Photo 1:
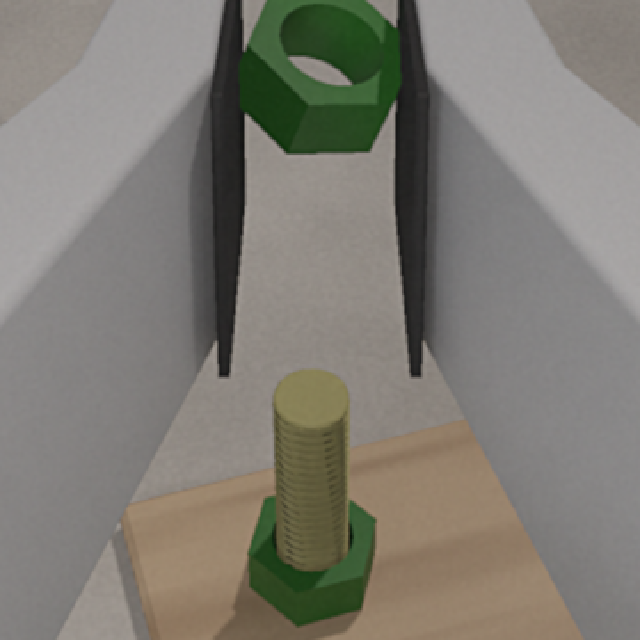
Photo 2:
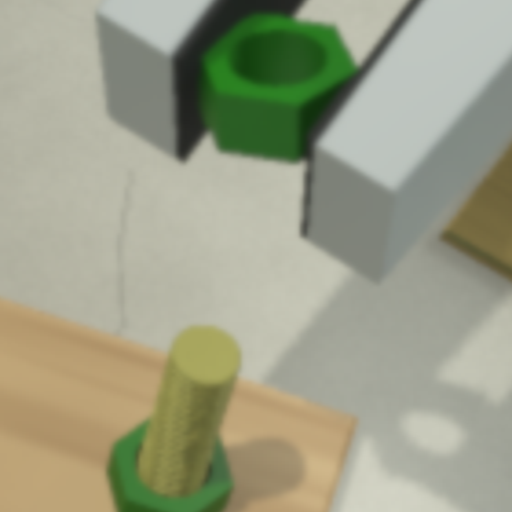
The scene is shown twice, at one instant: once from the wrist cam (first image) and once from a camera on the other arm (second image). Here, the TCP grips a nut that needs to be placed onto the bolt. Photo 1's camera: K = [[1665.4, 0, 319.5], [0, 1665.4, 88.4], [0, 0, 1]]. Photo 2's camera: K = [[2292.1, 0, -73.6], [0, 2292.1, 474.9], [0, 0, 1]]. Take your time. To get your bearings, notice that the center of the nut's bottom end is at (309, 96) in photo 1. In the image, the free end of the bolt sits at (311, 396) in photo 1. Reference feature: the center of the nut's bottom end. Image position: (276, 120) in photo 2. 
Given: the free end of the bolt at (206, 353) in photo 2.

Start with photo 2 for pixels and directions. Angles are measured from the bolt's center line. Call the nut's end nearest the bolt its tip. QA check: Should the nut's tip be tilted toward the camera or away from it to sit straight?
The tip should be tilted 13° away from the camera.
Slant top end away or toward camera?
toward
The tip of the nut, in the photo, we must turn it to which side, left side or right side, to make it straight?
left
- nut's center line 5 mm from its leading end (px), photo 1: (325, 58)
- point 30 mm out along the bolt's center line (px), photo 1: (309, 178)
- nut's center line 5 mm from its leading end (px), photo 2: (277, 74)
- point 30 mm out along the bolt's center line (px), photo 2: (257, 183)
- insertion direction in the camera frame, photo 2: [-0.06, 0.49, 0.87]
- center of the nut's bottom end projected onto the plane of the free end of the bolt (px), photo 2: (206, 353)
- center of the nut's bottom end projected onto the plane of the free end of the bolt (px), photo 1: (311, 396)
